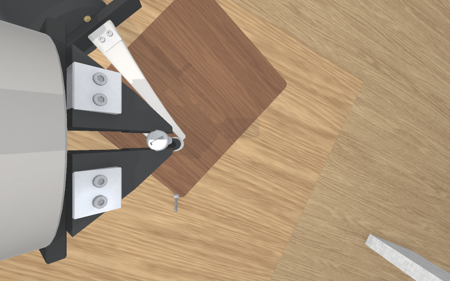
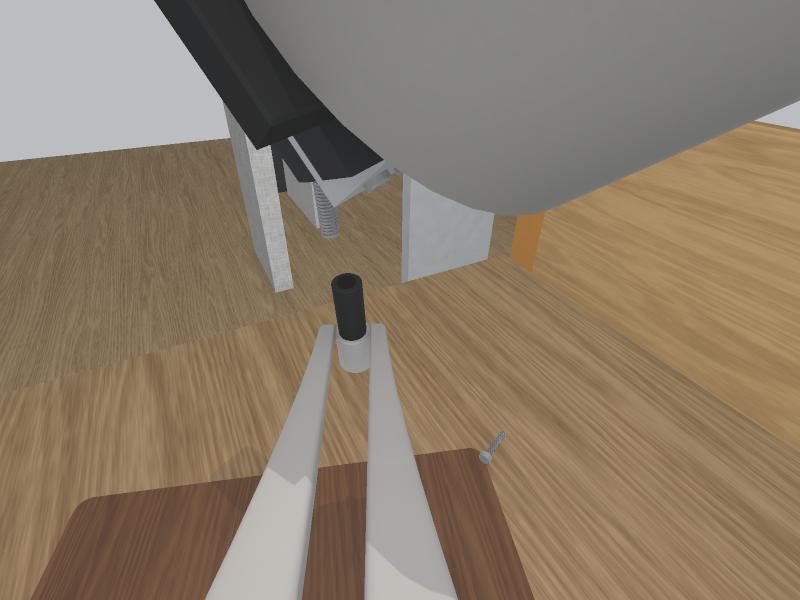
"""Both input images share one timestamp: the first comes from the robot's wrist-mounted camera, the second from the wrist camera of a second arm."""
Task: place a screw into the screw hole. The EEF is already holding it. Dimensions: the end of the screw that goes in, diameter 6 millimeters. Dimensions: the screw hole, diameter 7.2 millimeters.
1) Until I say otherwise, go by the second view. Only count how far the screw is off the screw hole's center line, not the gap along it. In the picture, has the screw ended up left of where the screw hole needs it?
Yes

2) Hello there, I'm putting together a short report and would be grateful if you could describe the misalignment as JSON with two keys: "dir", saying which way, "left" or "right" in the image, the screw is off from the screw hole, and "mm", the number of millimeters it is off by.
{"dir": "left", "mm": 2.9}

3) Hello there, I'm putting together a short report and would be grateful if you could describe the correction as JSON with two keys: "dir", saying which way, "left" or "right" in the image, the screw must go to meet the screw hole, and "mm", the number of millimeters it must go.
{"dir": "right", "mm": 2.9}

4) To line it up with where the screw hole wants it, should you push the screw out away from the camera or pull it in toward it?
Push out

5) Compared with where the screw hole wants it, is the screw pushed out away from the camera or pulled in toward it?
Pulled in

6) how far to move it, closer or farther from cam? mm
farther, 1.8 mm
